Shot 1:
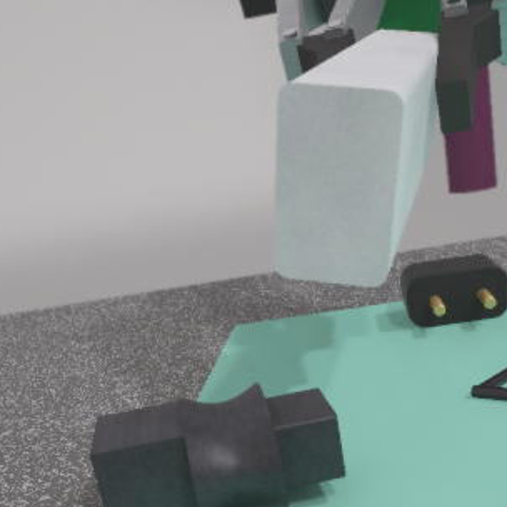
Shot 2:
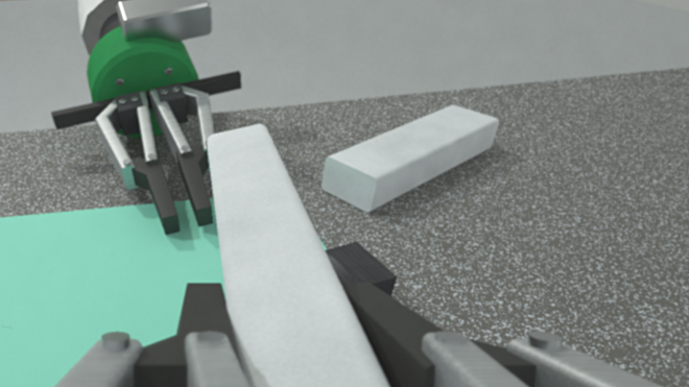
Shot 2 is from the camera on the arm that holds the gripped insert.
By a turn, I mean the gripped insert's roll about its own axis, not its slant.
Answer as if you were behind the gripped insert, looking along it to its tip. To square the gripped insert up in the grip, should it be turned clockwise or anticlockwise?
Clockwise
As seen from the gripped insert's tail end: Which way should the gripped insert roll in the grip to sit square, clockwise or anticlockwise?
Clockwise
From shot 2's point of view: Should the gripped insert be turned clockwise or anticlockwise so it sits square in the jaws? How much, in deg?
Clockwise, 13°
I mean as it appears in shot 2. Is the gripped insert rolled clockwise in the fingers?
No
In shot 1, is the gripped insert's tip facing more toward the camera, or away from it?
Toward
